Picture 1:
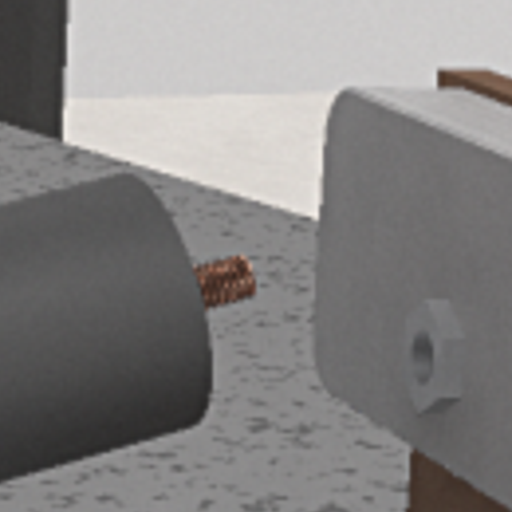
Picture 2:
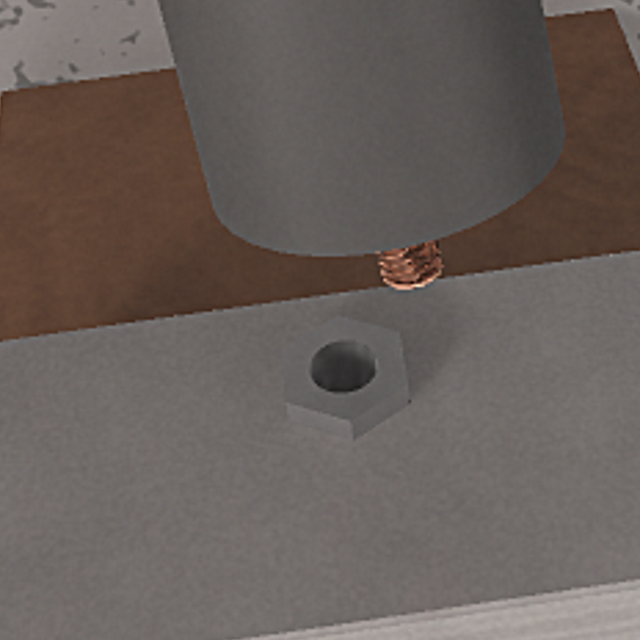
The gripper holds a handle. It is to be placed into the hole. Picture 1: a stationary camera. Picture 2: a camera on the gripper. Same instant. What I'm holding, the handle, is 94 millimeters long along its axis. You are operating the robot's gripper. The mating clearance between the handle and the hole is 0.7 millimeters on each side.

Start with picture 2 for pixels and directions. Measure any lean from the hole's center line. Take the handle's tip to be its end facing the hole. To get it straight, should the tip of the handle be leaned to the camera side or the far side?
Lean it 13° to the far side.

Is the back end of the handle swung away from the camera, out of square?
Yes

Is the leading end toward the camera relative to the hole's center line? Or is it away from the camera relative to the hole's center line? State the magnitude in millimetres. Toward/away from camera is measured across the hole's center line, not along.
Toward, 9.0 mm

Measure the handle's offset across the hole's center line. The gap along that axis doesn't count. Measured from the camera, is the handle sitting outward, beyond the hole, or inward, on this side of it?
Inward

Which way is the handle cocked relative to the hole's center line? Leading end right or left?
Right

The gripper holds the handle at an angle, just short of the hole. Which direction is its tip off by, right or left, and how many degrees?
Right, 5 degrees

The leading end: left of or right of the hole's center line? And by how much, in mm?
Right, 8.0 mm

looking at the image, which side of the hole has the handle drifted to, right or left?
right
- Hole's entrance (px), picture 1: x=422, y=357
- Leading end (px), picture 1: x=246, y=275
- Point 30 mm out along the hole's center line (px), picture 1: x=199, y=361
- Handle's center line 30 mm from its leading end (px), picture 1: x=25, y=336
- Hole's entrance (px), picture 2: x=343, y=366
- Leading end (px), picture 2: x=412, y=272
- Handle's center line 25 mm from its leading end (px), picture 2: x=359, y=36
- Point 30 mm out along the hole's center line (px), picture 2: x=313, y=154
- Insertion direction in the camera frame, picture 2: [0.09, 0.82, 0.56]
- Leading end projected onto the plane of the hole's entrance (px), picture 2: x=427, y=423
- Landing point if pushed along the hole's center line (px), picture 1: x=404, y=275

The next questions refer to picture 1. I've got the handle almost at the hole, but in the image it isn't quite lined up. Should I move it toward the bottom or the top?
bottom

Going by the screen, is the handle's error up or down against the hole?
The error is up on the screen.
